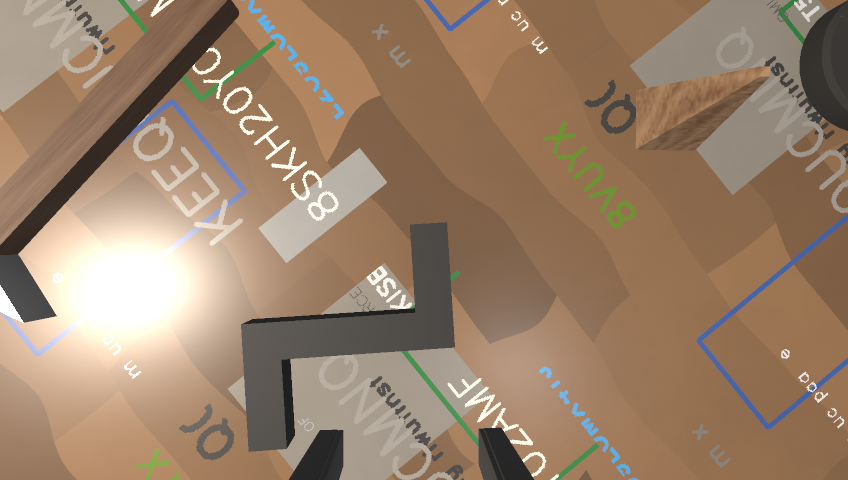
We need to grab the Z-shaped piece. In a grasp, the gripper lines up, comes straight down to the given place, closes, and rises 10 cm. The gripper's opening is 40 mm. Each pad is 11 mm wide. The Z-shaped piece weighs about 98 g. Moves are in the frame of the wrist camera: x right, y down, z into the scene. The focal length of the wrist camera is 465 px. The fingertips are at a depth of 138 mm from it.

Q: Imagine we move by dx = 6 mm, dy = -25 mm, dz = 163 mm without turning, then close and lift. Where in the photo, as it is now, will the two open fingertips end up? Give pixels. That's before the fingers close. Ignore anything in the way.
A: [396, 295] and [458, 295]

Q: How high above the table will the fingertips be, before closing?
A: 4 mm

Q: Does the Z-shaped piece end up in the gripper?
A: Yes.
